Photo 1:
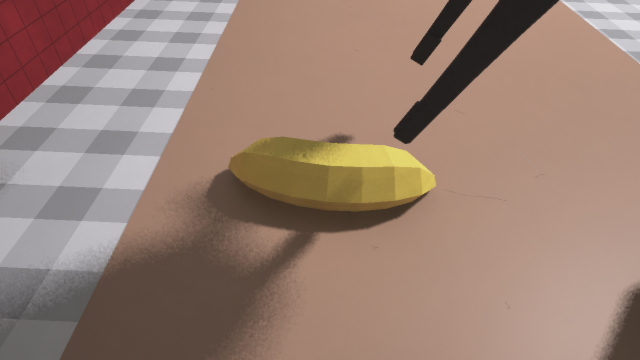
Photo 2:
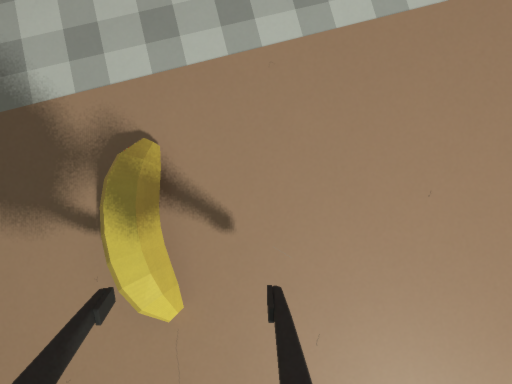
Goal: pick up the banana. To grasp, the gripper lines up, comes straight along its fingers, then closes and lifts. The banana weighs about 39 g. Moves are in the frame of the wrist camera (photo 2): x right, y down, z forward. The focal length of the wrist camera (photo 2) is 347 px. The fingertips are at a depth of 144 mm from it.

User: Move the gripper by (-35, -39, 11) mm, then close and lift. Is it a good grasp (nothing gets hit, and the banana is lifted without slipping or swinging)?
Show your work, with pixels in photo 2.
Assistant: Open fingertips: (46, 199) and (187, 197)
Their height above the table: 33 mm
Way in: clear.
Between the pads: nothing. They close 7 mm short of it.
Answer: No
